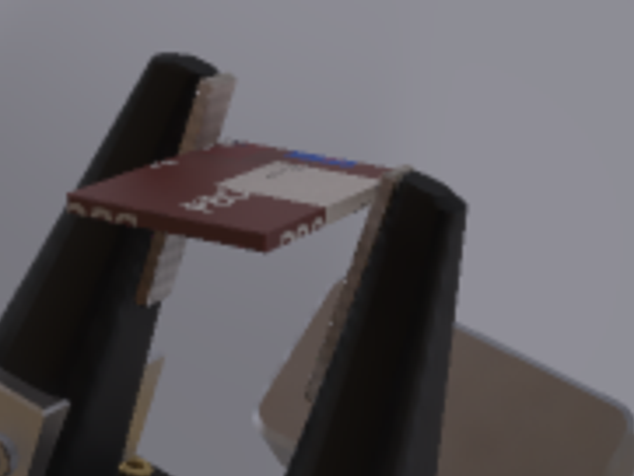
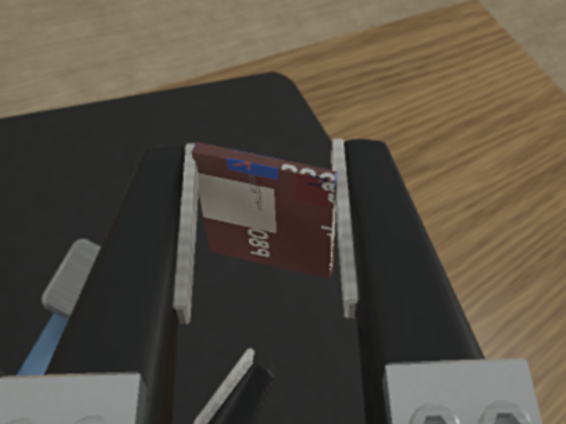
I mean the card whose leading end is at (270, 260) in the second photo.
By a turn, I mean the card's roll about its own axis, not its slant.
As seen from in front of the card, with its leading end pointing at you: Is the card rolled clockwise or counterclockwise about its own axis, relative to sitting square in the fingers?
Counterclockwise
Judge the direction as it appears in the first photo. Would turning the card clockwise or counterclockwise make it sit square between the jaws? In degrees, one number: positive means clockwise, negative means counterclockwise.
16.7
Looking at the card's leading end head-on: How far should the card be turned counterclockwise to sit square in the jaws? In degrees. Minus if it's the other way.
-16.7
